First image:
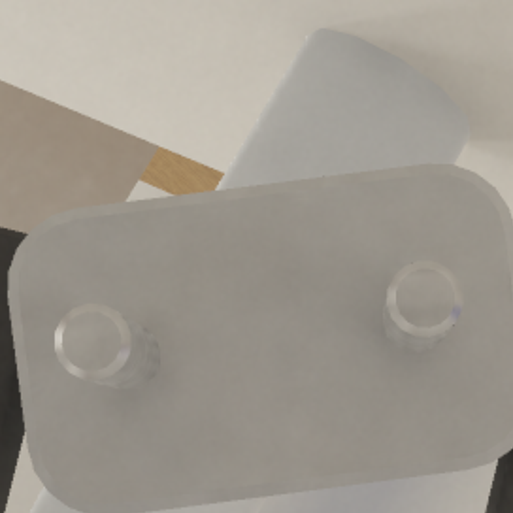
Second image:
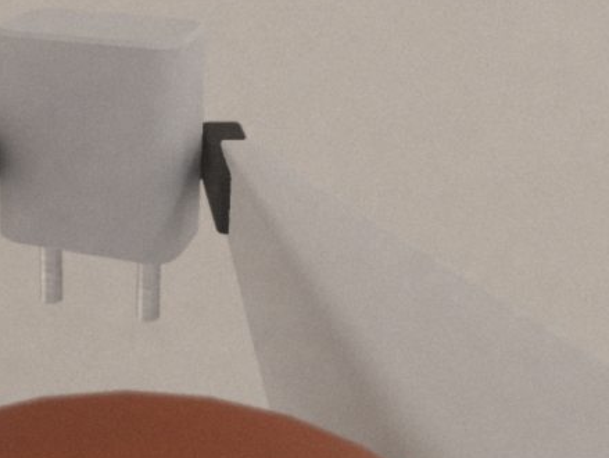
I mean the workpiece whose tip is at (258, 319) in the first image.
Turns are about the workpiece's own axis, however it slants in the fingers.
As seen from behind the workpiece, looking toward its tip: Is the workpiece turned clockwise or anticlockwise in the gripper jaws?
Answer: Clockwise
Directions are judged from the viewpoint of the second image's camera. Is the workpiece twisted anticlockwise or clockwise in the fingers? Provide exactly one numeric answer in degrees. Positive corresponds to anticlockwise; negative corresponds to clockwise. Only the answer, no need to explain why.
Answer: -21.5
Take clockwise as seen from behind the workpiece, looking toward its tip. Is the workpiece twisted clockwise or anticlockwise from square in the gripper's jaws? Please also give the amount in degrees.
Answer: 21.5° clockwise
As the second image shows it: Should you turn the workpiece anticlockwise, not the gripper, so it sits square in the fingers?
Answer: Yes
